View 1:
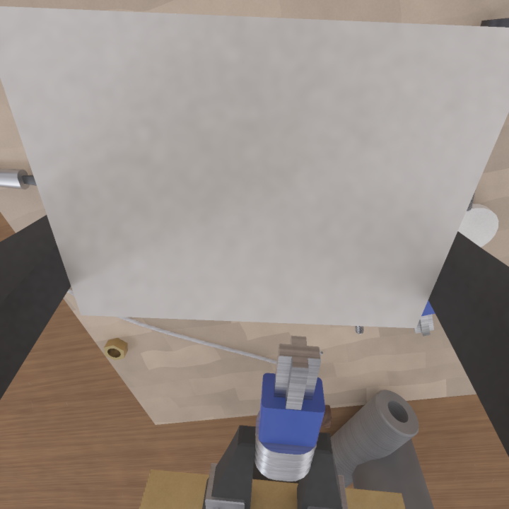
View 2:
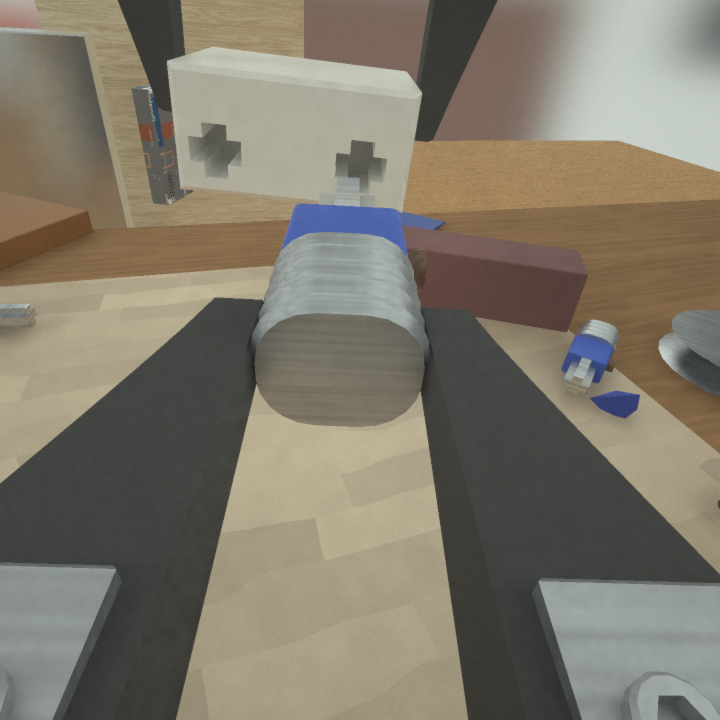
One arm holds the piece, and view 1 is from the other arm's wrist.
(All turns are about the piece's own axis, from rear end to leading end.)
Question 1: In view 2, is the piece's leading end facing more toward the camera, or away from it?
away
